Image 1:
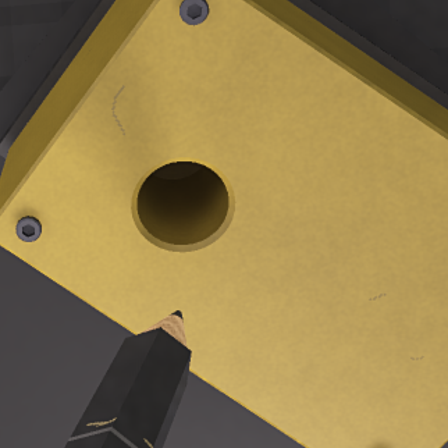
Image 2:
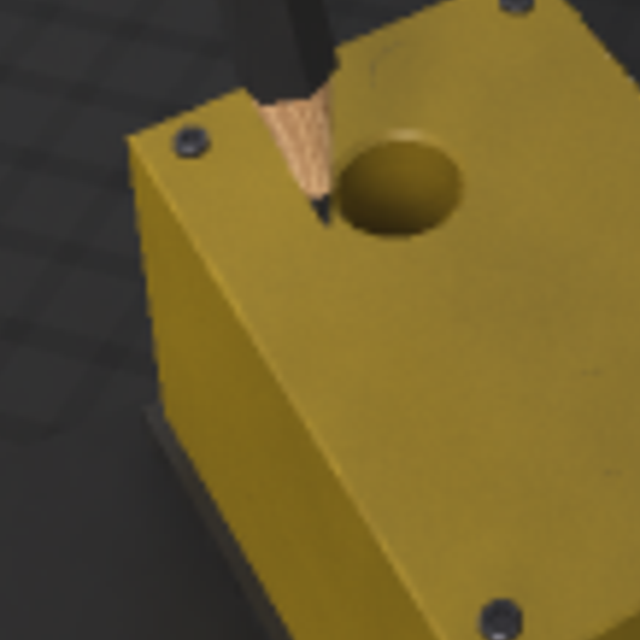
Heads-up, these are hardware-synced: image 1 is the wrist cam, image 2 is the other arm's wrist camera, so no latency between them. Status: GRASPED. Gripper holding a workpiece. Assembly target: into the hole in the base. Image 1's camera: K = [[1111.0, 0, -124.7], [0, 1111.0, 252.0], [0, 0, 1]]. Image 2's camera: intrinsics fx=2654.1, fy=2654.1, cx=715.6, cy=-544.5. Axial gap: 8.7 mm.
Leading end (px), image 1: (178, 313)
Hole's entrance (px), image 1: (182, 205)
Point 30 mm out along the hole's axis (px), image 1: (194, 281)
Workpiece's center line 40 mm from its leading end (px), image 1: (126, 424)
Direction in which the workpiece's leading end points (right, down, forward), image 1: [0.40, -0.30, 0.87]
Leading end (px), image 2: (327, 223)
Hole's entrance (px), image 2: (398, 182)
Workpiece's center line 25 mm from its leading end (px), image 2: (277, 31)
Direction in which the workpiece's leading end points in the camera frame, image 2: [0.14, 0.90, 0.41]
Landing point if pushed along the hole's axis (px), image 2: (332, 278)
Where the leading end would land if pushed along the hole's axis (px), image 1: (175, 290)
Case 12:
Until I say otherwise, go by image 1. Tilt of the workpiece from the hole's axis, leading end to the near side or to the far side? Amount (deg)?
Far side, 5.8°
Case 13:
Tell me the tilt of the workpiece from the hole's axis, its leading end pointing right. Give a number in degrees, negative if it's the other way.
11.0
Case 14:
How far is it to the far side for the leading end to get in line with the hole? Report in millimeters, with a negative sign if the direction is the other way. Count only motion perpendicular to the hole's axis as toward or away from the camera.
-14.4
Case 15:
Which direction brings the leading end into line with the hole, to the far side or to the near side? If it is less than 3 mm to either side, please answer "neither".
Near side
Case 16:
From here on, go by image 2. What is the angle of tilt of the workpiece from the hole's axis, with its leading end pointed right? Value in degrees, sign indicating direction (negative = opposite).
8.1
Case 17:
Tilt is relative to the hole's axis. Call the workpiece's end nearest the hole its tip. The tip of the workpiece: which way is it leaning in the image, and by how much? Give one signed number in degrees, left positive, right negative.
-8.1°
